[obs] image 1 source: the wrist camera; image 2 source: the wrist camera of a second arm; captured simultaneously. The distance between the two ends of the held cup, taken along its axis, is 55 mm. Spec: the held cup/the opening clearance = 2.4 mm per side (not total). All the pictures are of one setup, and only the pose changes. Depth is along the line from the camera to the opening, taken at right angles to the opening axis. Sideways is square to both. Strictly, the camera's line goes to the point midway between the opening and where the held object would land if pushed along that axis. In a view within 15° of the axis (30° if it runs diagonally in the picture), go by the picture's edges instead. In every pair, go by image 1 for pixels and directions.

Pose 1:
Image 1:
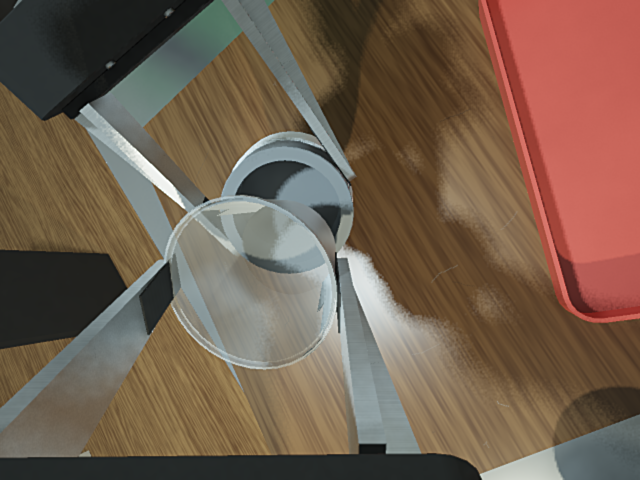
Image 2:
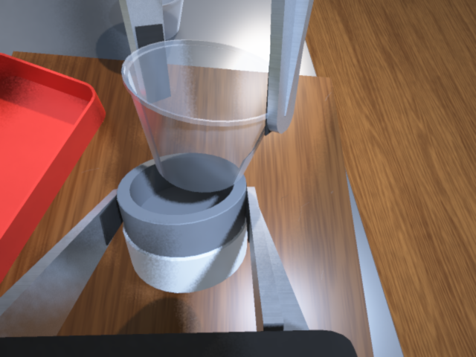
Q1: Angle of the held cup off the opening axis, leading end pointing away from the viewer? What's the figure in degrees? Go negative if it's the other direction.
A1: 2.4
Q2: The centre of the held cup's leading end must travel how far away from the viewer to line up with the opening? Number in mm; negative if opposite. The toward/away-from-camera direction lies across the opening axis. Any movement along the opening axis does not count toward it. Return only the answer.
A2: -17.1
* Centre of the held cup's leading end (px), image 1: [287, 249]
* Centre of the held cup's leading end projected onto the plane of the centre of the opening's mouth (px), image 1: [288, 244]

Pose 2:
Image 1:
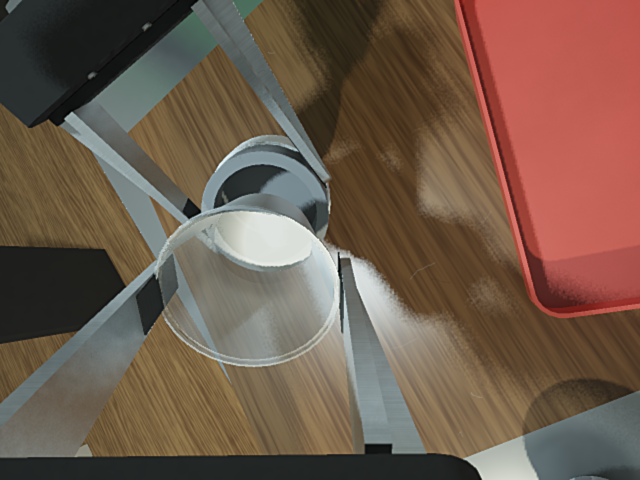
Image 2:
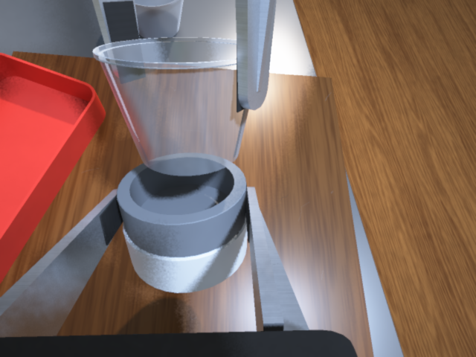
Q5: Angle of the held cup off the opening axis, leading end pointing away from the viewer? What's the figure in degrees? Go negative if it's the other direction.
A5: -0.9
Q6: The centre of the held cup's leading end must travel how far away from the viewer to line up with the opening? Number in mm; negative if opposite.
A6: -8.5
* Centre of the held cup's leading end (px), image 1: [263, 241]
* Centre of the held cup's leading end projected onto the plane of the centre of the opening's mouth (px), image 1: [266, 230]

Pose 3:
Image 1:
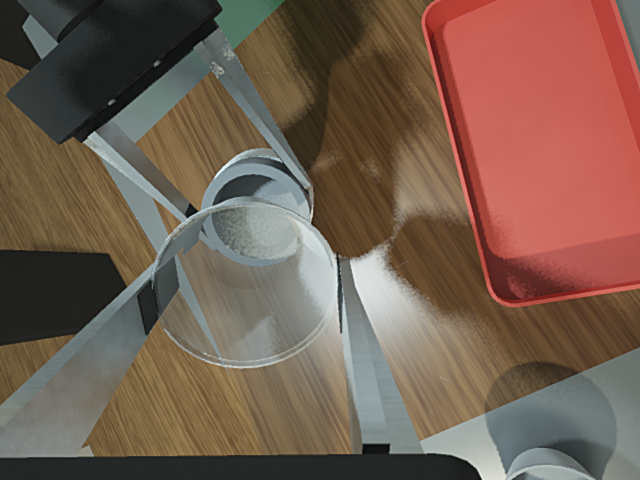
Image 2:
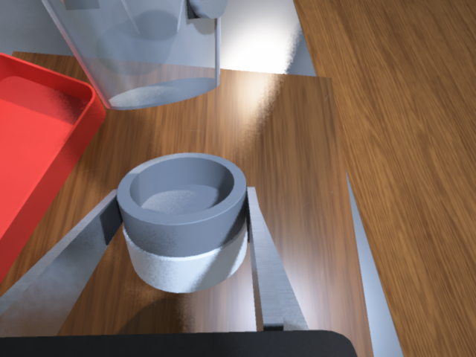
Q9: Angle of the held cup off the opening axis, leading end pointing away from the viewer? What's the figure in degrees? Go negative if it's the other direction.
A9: 5.5
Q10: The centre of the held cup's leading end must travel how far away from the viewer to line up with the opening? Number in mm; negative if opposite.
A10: 3.6
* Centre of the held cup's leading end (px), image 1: [248, 245]
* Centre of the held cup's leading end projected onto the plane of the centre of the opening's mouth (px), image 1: [261, 214]

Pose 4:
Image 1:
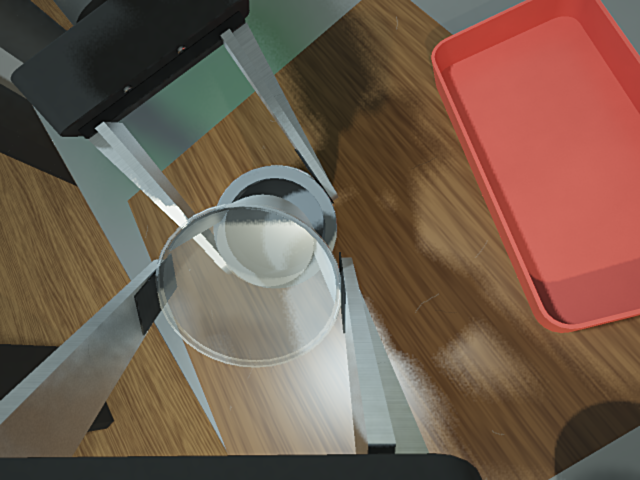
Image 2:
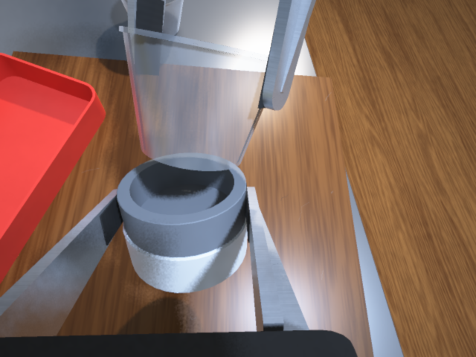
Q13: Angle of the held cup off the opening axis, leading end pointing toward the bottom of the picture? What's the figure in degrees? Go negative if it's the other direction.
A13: -14.3
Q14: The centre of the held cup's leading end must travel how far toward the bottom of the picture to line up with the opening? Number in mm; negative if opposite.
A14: -5.9
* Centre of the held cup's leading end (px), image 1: [265, 243]
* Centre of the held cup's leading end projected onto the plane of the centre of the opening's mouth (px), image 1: [268, 238]

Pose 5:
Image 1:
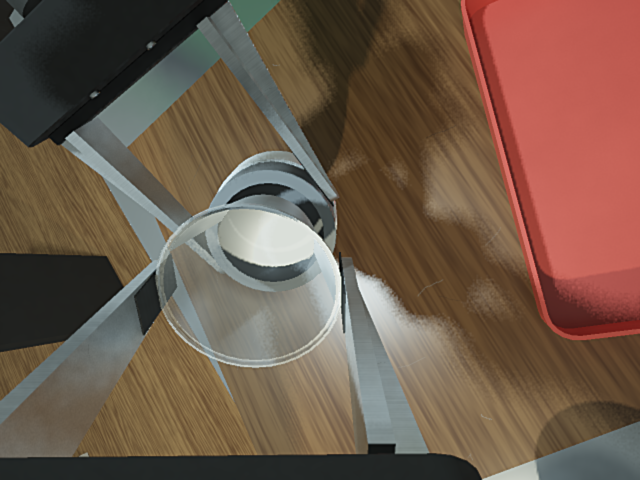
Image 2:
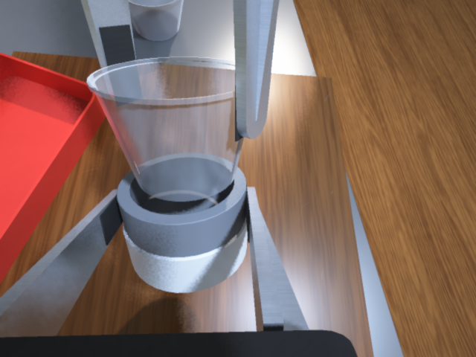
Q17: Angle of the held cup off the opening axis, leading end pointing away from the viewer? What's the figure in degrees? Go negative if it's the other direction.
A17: -0.2
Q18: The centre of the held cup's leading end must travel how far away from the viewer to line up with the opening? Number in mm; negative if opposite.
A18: -2.8
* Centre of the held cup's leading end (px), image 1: [266, 243]
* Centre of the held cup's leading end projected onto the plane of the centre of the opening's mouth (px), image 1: [267, 238]
